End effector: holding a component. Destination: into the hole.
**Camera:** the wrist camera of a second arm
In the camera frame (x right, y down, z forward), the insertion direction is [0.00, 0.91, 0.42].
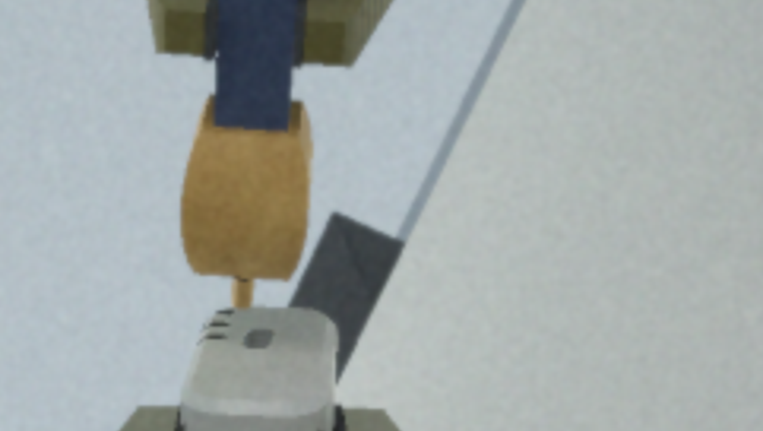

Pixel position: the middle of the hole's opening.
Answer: (258, 338)

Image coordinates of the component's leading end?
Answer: (242, 298)

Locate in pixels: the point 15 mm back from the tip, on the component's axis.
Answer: (250, 152)

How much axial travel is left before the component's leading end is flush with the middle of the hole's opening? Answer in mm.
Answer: 5.6 mm

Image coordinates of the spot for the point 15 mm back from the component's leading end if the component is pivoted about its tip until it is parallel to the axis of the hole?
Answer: (242, 147)

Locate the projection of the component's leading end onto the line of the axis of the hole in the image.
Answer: (258, 286)

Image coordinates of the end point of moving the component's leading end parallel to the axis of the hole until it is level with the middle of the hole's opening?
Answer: (242, 350)

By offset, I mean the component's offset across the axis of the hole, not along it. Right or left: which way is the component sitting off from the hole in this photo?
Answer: left

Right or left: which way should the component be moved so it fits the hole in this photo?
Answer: right

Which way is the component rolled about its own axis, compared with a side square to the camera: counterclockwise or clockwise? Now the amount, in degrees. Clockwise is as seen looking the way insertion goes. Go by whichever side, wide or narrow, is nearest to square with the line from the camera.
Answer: Hard to tell from this view: probably between 14° clockwise and 17° counterclockwise. A closer look or another angle would help.

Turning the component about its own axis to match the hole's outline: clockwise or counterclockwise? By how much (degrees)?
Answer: Unclear from this view: somewhere between 13° clockwise and 17° counterclockwise. A closer look or another angle would help.

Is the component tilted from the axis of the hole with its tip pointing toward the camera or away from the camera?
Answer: Away

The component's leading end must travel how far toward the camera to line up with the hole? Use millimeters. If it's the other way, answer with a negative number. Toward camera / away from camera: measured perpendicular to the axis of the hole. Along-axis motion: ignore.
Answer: -3.2

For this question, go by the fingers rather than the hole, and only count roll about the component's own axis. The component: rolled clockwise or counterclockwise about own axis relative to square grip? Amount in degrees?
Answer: Can't tell exactly from this view: somewhere between 5° clockwise and 25° counterclockwise. I'd look again from closer, or from another side.

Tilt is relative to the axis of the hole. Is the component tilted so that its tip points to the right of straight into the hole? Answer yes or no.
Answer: no
